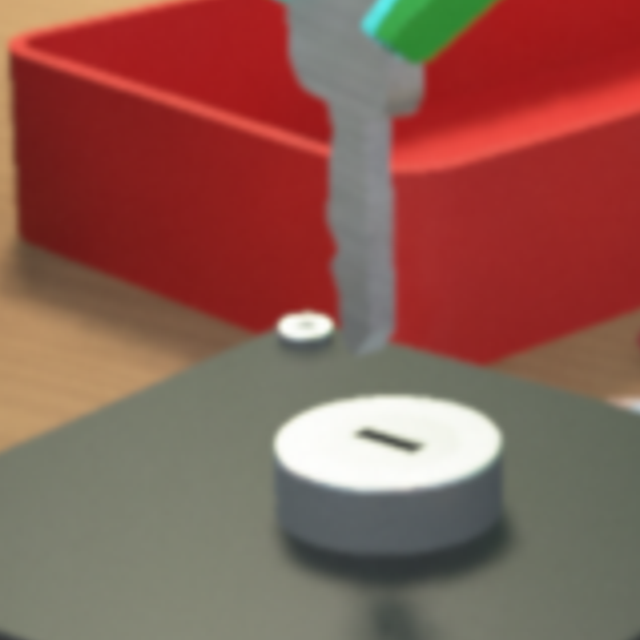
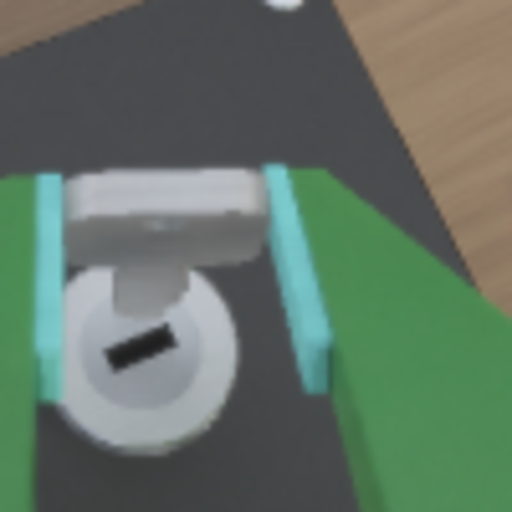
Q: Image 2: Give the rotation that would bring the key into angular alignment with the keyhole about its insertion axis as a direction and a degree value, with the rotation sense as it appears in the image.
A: anticlockwise 21 deg

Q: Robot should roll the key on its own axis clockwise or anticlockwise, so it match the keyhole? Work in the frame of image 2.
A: anticlockwise

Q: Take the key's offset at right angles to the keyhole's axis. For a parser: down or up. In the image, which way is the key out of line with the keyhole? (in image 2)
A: up

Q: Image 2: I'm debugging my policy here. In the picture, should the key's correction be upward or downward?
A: Downward

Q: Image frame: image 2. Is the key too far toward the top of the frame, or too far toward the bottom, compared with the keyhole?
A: Too far toward the top
